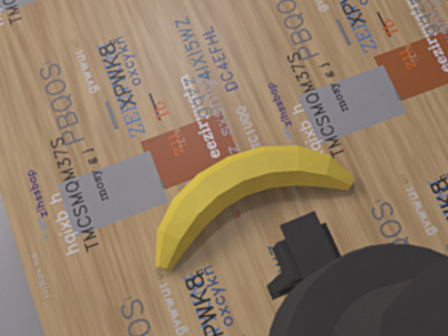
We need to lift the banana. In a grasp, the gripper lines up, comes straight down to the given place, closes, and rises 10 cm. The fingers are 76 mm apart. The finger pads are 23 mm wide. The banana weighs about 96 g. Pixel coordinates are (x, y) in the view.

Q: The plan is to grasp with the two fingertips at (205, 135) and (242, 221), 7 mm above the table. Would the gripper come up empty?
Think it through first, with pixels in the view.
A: Way in: clear.
The fingers overlap it by 23 mm from their tips.
Width at the pads: 36 mm
Once gripped, the pads press on it head-on.
Weight: about 96 g
Center of mass: (242, 187), 11 mm horizontally from the middle of where it's gripped
The pads can hold that.
Answer: No
